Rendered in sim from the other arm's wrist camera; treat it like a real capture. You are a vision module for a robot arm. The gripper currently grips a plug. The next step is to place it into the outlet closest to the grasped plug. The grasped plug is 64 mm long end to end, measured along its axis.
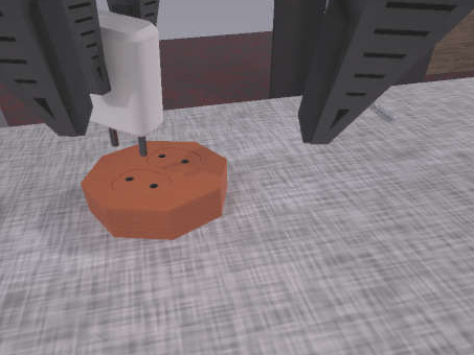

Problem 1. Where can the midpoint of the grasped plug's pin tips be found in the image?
(129, 150)
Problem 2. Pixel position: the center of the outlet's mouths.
(141, 182)
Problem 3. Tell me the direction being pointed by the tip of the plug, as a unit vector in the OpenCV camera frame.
[-0.07, 0.66, 0.75]
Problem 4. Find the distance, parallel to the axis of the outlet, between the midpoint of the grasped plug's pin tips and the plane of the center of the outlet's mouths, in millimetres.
23.0 mm
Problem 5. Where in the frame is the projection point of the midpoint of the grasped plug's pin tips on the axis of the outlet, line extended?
(134, 147)
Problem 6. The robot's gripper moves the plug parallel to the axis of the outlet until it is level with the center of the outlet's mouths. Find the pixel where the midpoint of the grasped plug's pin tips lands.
(137, 185)
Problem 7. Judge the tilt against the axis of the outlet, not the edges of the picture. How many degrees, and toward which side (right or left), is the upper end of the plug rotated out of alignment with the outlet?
3.7° to the right
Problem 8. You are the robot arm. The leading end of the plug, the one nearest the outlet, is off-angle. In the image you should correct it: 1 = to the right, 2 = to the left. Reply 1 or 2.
1
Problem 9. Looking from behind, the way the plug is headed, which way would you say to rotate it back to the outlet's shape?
Clockwise.
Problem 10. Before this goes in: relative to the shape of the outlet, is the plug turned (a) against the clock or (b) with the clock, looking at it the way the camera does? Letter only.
a
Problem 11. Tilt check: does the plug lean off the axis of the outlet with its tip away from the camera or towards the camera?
away
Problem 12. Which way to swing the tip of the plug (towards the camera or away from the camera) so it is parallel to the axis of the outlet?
towards
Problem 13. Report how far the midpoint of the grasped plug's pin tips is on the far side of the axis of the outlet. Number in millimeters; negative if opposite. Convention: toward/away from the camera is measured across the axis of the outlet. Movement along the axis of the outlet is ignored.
-2.6
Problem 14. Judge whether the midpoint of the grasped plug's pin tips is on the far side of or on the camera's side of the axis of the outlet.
camera's side
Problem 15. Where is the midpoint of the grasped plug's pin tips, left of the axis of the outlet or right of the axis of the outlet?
left
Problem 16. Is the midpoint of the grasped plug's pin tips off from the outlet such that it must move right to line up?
yes
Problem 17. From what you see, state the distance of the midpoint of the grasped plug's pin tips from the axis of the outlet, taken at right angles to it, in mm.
3.9 mm
